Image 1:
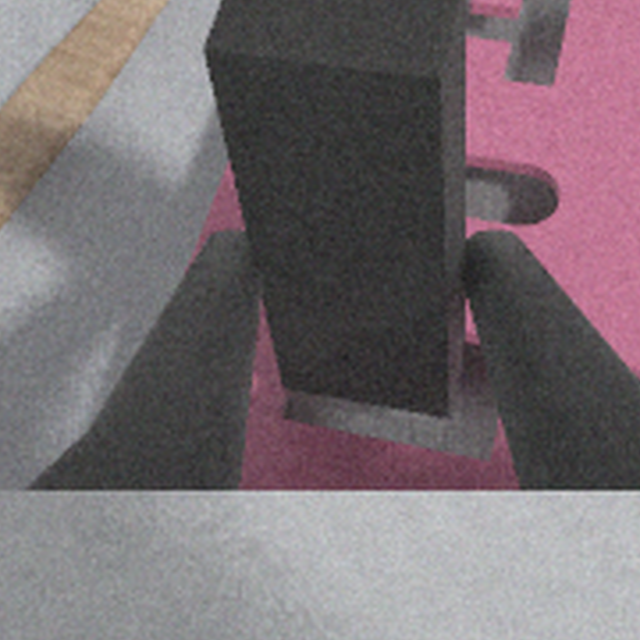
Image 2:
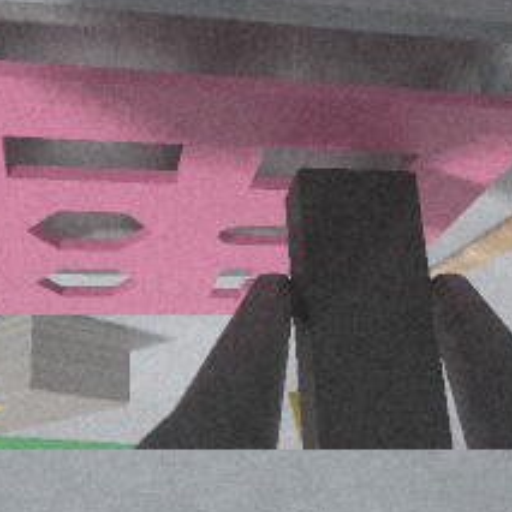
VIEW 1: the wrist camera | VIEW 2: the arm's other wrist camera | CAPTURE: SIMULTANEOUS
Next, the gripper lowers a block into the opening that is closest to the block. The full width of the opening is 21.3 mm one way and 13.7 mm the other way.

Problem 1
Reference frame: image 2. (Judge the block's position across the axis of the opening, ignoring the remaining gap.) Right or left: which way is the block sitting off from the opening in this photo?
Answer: right

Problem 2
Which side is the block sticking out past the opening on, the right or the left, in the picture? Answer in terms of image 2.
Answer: right

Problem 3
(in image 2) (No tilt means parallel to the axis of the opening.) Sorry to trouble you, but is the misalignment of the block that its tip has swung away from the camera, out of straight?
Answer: Yes

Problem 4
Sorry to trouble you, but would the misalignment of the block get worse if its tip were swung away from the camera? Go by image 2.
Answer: Yes

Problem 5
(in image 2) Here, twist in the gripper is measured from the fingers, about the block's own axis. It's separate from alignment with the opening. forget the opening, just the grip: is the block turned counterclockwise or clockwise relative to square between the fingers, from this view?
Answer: clockwise

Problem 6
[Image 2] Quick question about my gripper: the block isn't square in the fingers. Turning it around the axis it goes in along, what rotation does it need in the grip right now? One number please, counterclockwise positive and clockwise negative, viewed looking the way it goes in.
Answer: 14°

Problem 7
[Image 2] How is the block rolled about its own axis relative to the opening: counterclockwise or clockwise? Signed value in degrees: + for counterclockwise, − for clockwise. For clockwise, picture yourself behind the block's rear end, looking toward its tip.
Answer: +1
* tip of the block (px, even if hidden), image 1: x=375, y=366
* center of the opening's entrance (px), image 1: x=397, y=378
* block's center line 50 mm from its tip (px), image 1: x=336, y=31
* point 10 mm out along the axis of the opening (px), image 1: x=394, y=326
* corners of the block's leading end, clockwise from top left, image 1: x=311, y=322, x=456, y=346, x=443, y=413, x=293, y=386
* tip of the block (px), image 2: x=348, y=181
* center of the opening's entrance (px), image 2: x=332, y=171
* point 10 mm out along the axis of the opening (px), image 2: x=338, y=238
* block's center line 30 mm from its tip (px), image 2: x=370, y=392
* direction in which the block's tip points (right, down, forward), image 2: [-0.09, -0.91, 0.40]
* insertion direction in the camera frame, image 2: [-0.08, -0.93, 0.37]
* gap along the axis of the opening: 1.3 mm
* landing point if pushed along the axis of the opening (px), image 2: x=347, y=172
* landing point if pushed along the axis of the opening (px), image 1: x=375, y=373
